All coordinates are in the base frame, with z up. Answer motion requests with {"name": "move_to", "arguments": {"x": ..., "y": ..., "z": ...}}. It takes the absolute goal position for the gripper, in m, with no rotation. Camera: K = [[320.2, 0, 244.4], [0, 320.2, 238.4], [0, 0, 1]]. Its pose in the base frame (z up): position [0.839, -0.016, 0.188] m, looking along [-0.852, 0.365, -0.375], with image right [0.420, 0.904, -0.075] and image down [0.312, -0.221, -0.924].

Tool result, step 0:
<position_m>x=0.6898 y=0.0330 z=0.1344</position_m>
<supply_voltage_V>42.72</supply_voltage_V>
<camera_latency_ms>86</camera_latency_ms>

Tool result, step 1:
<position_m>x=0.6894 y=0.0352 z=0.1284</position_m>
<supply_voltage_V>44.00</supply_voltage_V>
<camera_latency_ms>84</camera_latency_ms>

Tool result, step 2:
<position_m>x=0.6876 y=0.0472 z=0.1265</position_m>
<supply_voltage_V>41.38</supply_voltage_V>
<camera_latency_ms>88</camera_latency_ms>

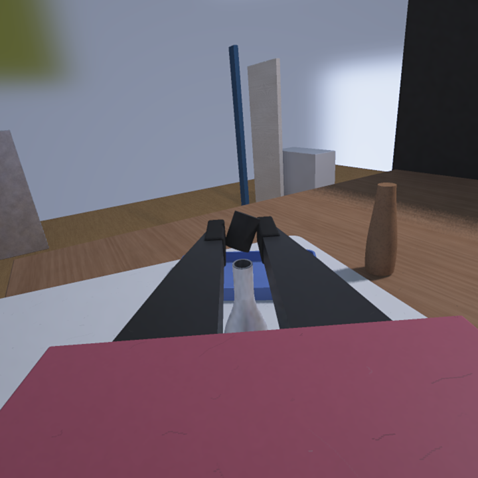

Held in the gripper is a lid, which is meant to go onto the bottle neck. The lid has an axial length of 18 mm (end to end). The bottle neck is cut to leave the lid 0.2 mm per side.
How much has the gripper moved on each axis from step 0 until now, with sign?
x=-0.0022 y=0.0142 z=-0.0079

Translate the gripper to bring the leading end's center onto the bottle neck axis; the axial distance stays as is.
{"name": "move_to", "arguments": {"x": 0.6880, "y": 0.0500, "z": 0.1265}}
